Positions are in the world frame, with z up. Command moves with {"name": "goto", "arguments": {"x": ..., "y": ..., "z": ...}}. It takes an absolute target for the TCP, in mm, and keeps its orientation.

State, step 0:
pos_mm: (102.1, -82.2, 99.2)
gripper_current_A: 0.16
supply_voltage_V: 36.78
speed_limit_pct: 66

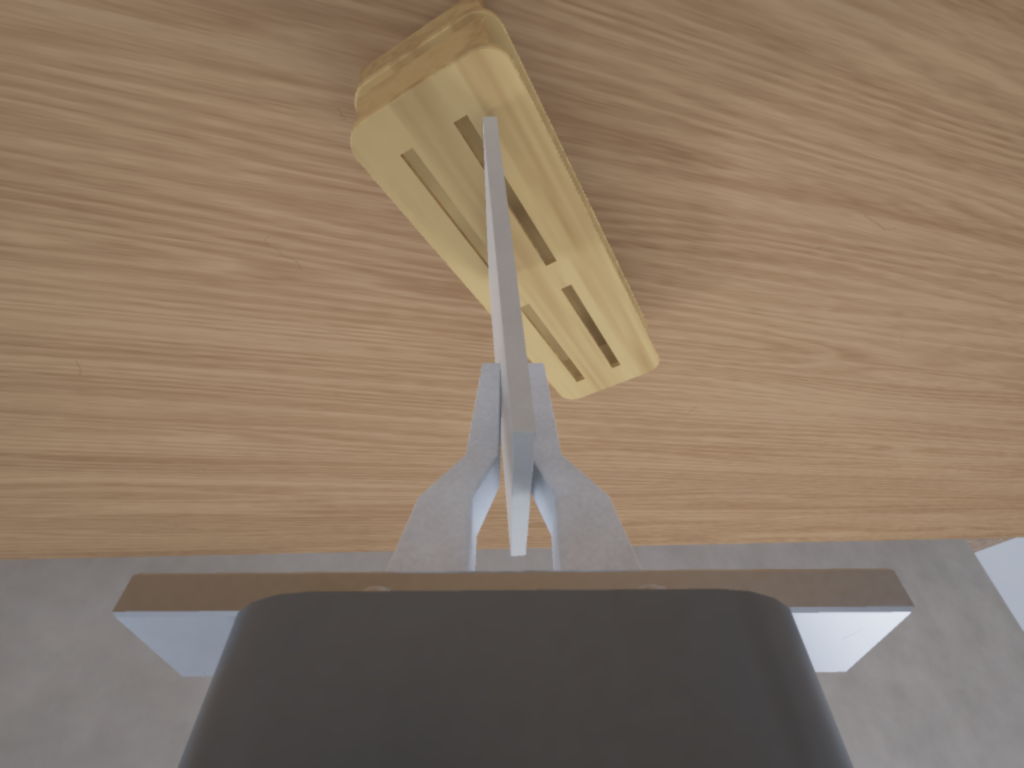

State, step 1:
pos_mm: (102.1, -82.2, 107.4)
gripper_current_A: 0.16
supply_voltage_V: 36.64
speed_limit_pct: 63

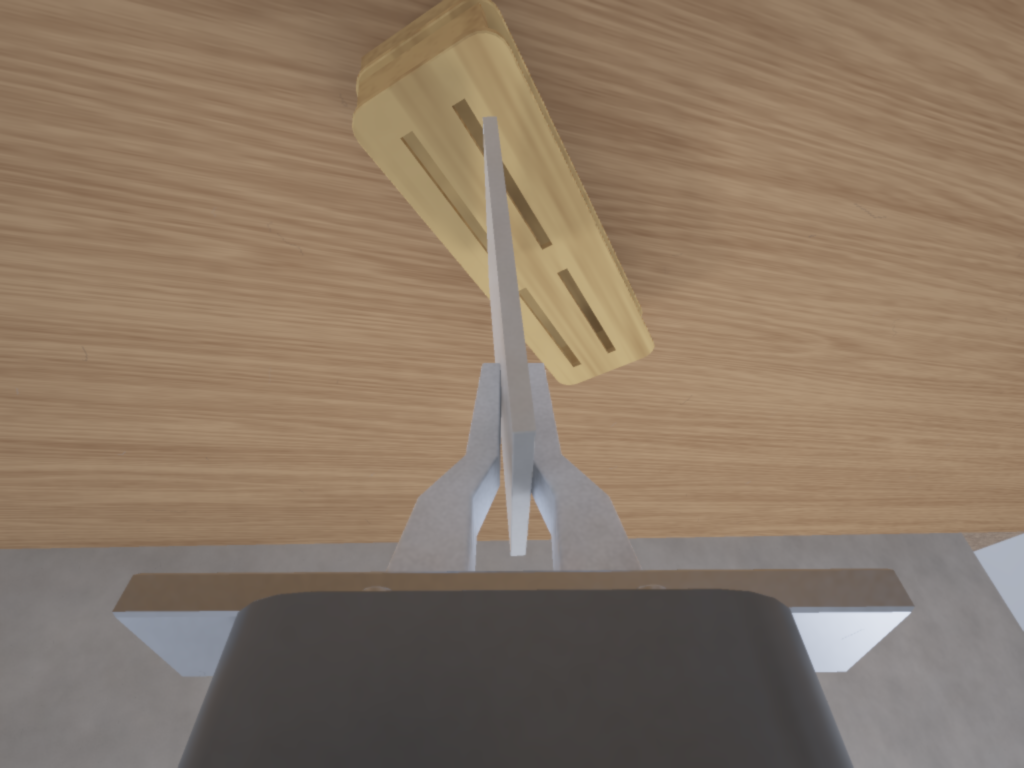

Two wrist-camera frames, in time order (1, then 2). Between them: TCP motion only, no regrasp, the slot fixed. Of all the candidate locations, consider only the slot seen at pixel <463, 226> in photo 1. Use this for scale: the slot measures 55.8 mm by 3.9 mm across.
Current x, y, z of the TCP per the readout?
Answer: (102.1, -82.2, 107.4)

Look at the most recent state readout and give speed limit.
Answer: 63%

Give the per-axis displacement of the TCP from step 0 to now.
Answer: (0.0, 0.0, 8.2)
